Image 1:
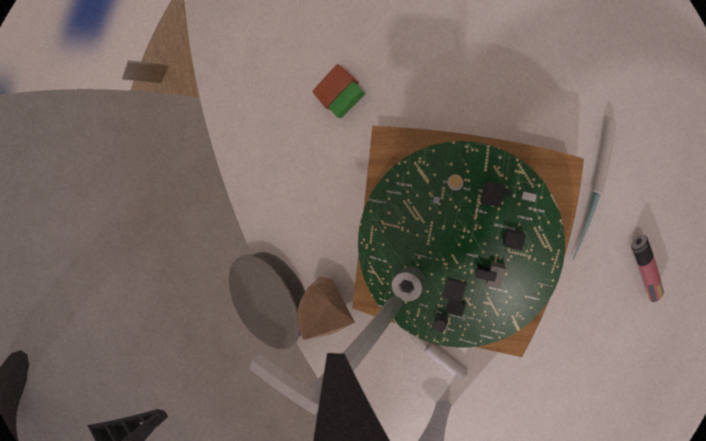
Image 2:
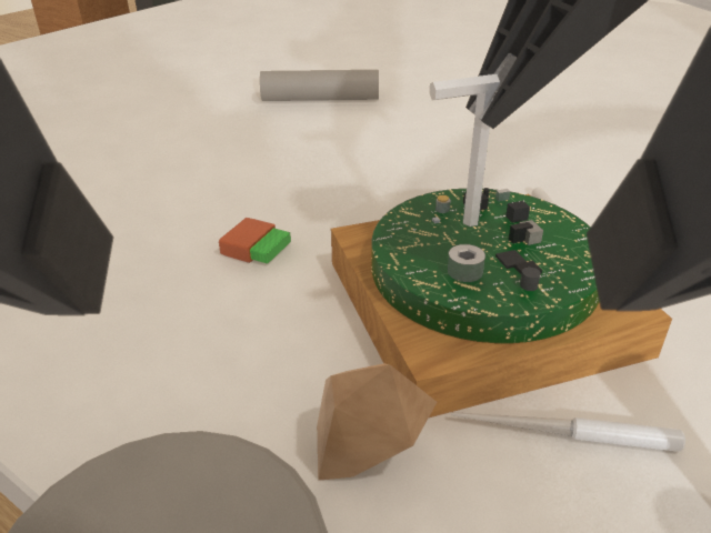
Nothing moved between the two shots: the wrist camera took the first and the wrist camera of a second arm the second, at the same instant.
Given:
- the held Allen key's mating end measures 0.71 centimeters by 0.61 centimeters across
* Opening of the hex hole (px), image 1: (406, 287)
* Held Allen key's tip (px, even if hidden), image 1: (396, 301)
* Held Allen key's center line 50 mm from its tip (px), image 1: (335, 375)
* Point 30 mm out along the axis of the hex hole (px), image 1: (385, 316)
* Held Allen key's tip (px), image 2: (470, 222)
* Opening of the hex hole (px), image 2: (467, 254)
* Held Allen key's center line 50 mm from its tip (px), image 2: (483, 114)
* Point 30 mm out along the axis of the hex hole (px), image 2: (473, 195)
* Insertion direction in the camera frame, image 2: [0.01, 0.82, 0.57]
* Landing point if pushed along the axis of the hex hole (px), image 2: (467, 254)
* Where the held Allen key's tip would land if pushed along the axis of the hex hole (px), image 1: (406, 287)
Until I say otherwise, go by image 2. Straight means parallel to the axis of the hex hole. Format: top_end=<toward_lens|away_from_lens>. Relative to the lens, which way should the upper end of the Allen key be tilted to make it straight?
top_end=away_from_lens
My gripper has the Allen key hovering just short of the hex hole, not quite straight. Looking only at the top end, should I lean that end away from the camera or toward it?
Away from the camera.
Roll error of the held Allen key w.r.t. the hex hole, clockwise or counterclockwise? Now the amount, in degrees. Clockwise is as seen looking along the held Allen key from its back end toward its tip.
Clockwise, 2 degrees
